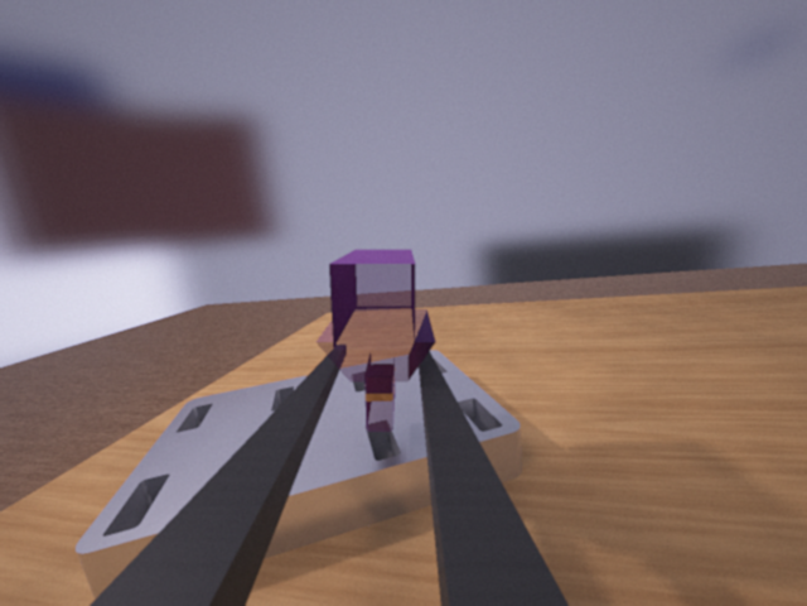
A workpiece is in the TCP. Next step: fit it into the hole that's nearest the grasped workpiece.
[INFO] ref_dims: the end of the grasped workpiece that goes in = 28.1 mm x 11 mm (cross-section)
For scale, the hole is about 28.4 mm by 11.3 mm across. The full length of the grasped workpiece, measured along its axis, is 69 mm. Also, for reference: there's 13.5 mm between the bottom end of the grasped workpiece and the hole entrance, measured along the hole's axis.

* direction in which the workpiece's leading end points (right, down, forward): [0.00, 0.97, 0.23]
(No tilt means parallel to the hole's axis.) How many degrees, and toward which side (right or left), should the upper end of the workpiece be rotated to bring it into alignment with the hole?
6.1° to the left
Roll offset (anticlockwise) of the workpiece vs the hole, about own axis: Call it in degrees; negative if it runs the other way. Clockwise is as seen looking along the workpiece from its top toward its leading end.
-15.2
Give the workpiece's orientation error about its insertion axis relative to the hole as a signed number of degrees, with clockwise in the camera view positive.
15.2°
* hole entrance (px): (381, 438)
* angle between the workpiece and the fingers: 90.0°
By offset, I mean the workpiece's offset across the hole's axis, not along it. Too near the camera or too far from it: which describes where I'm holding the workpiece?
Too near the camera.
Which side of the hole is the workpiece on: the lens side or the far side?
the lens side
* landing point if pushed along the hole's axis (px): (385, 440)
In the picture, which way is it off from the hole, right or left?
right
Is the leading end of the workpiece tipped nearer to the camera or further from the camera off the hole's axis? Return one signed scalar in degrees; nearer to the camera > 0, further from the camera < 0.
-2.0
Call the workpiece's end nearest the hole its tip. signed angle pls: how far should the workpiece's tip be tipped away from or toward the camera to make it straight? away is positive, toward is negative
-2.0°
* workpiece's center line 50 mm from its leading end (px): (379, 301)
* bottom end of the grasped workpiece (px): (381, 413)
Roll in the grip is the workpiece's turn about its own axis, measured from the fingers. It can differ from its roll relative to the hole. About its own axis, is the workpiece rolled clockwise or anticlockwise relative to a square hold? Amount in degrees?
0.0°
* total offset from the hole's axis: 2.5 mm
